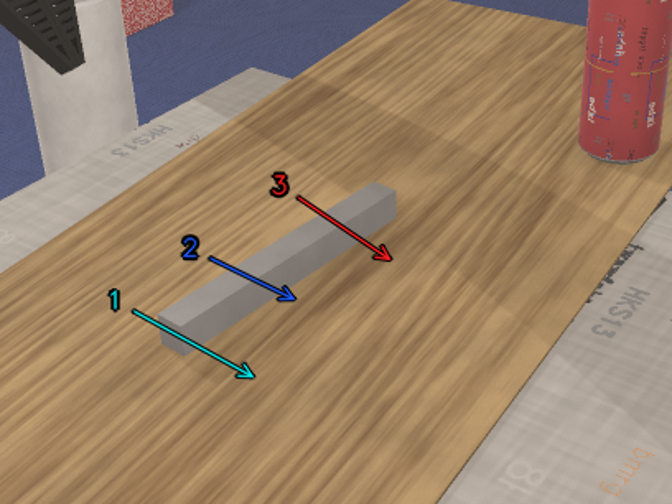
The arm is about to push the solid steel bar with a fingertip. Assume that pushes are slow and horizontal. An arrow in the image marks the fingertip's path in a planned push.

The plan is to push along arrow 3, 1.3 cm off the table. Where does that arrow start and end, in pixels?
From (298, 197) to (389, 259)

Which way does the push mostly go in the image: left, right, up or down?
right

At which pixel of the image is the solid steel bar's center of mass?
(287, 261)

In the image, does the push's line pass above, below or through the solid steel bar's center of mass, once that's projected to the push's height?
Above it

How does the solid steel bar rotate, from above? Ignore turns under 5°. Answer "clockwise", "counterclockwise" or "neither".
clockwise
